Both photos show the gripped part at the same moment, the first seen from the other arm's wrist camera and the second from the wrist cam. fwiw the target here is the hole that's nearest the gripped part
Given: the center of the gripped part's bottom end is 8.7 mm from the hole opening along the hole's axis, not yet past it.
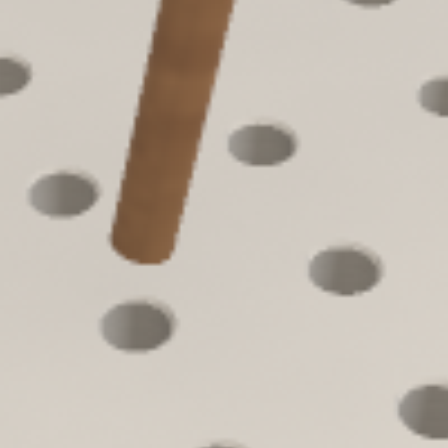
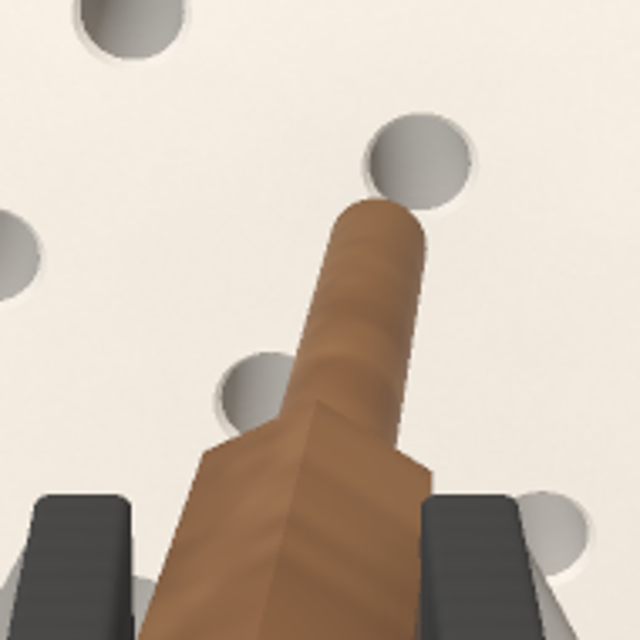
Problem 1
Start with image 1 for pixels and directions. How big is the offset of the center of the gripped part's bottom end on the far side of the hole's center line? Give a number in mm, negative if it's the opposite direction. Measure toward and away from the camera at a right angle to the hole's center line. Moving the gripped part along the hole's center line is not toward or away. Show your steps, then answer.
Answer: Image 1: tip at (141, 243), hole at (135, 323)
Image 2: tip at (378, 244), hole at (420, 167)
Let g be the gap along the axis, d the offset away from image 1's camera, and s the offset to the right in image 1
s ≈ 0.5 mm
In image 1 it looks 9.7 mm out along the axis: 0.73 g + 0.69 d = 9.7
In image 2 it looks -4.6 mm across the axis (right is positive): -0.89 d - 0.46 s = -4.6
Solving: g = 8.6 mm, d = 4.9 mm
Final answer: 4.9

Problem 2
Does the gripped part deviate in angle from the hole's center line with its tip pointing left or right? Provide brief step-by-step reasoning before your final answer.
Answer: Tip at (141, 243)
30 mm back along its center line: (190, 30)
If it were straight, that would be at (148, 37)
The difference has a component of 41.9 px right
At about 8.83 px/mm, that's 41.9 / 8.83 = 4.7 mm
Its tail end leans asin(4.7 / 30) = 9° that way, so its tip points left
Final answer: Left

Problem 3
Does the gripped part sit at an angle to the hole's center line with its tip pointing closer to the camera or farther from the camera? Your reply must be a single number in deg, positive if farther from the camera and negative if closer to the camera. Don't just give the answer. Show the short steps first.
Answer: If it were straight, the gripped part would be seen about 49° from end-on
It's seen about 54° from end-on
Its tail end leans 54 - 49 = 5° farther from the camera, so its tip points closer to the camera
Final answer: -5
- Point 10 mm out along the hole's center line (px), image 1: (137, 262)
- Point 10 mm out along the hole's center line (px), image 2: (430, 223)
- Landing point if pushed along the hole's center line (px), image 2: (372, 194)
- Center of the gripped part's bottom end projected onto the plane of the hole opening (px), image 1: (140, 296)
